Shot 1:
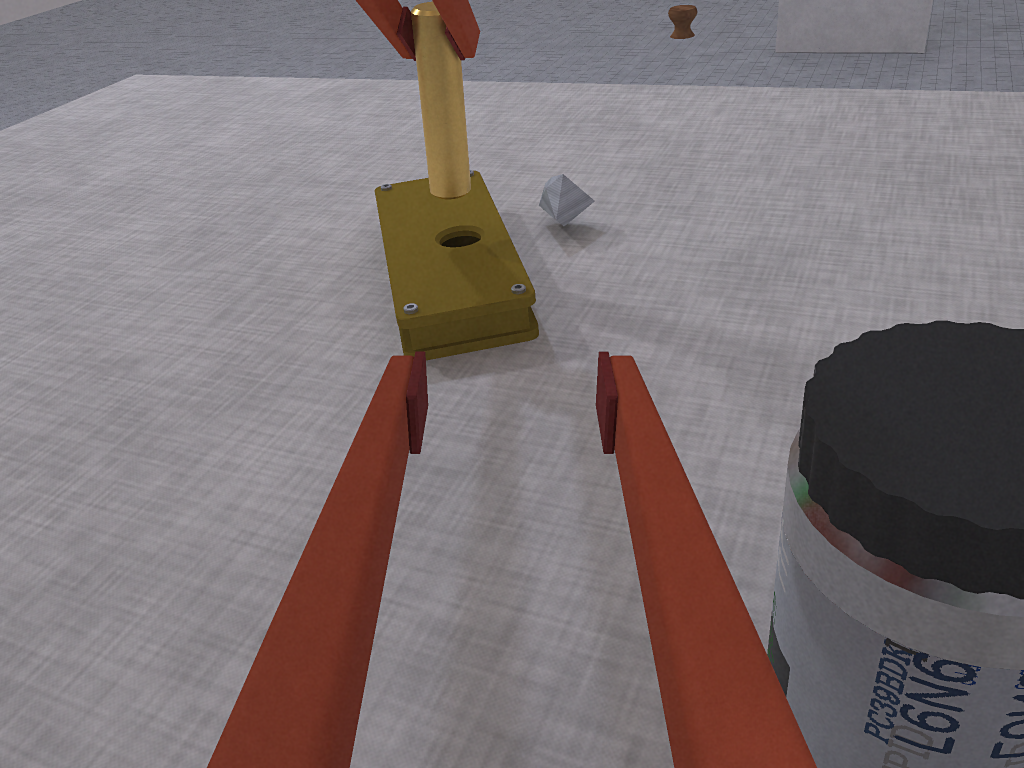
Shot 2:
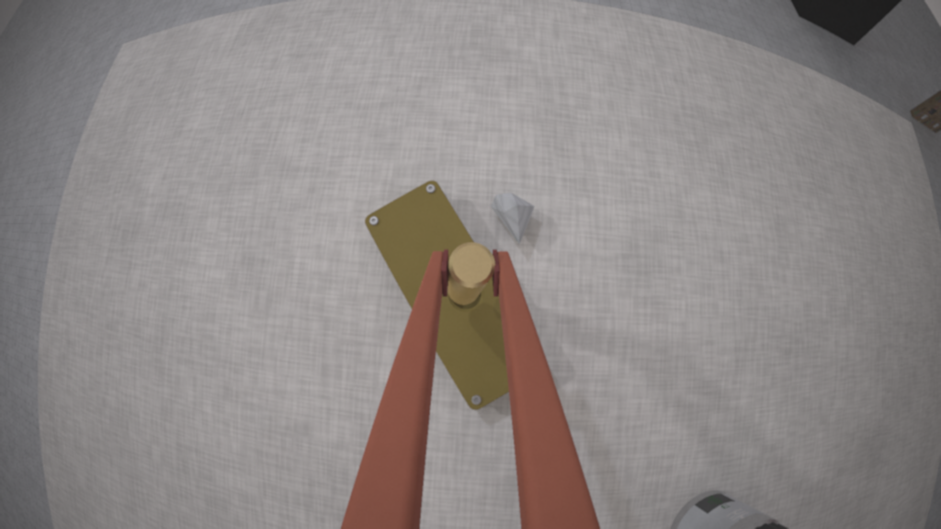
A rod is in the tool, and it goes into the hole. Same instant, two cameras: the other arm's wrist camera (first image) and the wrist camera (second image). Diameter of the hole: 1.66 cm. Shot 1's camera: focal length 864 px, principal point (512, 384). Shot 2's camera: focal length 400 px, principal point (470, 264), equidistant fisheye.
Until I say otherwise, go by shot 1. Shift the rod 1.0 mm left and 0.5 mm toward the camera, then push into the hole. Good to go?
No. That move goes the wrong way. Tilt the rod's top 3° left, pivoting on its tip. Move the rod 1.0 mm right and 0.5 mm toward the camera. Then slide it straight in.
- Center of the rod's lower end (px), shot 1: (450, 192)
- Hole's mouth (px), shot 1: (459, 236)
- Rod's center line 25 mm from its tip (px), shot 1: (444, 128)
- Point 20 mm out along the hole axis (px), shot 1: (452, 188)
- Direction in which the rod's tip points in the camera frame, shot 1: [0.04, 0.81, 0.59]
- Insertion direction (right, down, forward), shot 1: [0.10, 0.82, 0.57]
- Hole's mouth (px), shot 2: (466, 293)
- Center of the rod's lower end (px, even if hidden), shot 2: (463, 289)
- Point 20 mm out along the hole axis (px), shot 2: (465, 288)
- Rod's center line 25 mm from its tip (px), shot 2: (465, 282)
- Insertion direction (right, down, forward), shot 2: [0.00, 0.19, 0.98]
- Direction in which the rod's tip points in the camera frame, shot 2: [-0.06, 0.19, 0.98]
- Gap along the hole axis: 18.3 mm
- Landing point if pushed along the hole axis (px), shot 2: (464, 293)
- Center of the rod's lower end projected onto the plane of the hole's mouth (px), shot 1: (457, 235)

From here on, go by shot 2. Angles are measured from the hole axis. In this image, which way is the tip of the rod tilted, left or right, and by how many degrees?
Left, 4 degrees

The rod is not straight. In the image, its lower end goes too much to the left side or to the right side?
left
